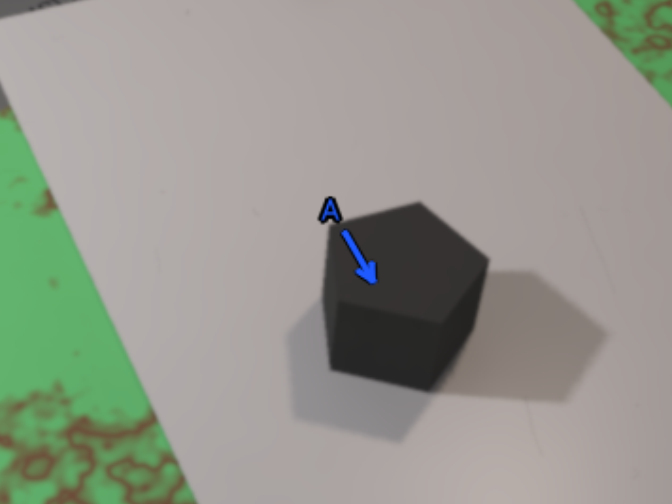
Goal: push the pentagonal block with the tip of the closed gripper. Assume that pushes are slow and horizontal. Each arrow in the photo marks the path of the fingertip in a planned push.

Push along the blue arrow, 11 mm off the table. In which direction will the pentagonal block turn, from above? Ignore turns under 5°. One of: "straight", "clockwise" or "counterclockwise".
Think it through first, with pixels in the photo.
The push goes from (345, 232) to (372, 280).
In the photo, it goes mostly down.
The center of mass is at (397, 296). Projected to the push's height, it's at (395, 313).
The push's line passes through the center of mass.
Pushing down, through the center of mass, slides it with almost no turn.
Answer: straight
